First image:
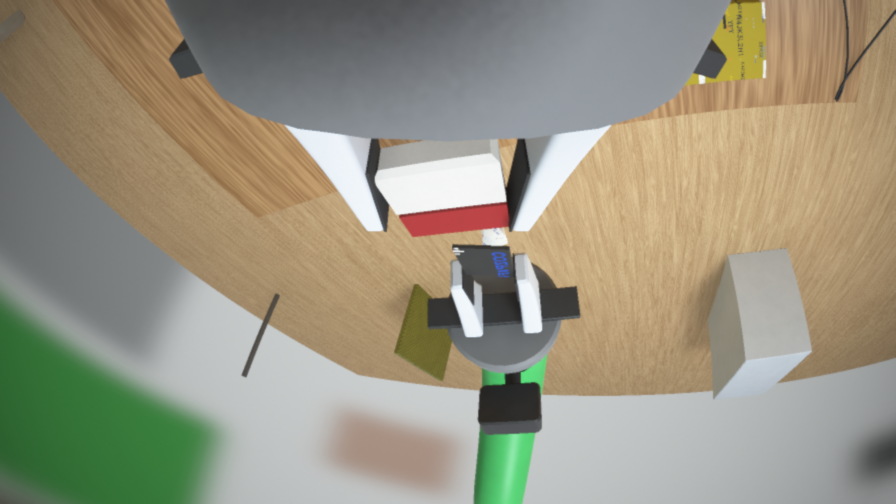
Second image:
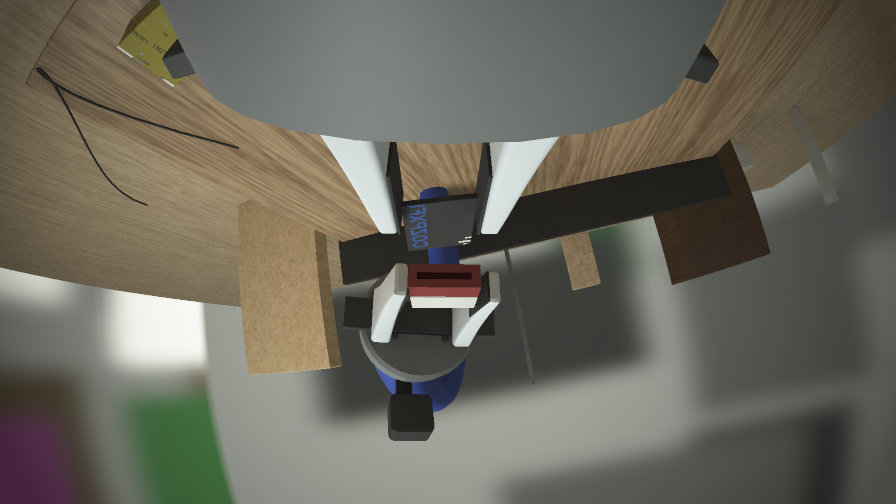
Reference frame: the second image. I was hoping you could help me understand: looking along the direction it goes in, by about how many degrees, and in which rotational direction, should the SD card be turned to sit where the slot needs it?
8.3° clockwise
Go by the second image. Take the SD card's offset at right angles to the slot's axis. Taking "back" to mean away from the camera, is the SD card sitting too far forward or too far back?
too far back
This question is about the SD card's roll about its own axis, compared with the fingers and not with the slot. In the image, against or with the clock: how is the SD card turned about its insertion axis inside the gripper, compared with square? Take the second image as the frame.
against the clock
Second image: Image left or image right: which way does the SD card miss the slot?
Image left
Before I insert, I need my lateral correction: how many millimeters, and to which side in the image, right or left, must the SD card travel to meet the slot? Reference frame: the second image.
3 mm, right
